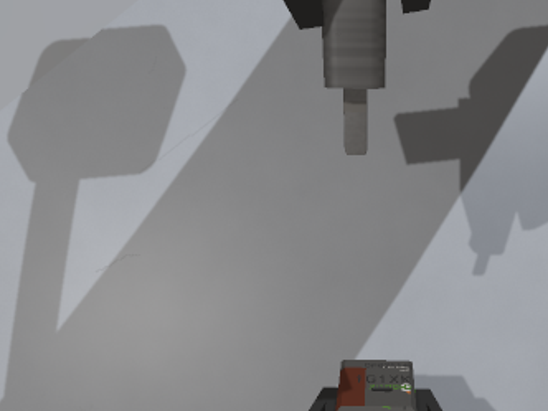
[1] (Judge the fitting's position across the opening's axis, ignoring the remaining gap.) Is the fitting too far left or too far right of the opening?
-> left
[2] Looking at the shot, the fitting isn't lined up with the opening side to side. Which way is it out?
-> Left
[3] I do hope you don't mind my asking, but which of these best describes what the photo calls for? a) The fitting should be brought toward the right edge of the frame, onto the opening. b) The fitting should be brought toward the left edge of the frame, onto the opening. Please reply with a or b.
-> a
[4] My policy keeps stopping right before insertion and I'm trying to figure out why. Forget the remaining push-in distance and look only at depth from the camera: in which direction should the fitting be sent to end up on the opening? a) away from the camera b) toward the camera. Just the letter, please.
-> b
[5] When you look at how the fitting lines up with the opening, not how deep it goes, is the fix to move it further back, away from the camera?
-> No
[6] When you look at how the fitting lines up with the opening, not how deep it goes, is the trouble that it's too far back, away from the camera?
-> Yes
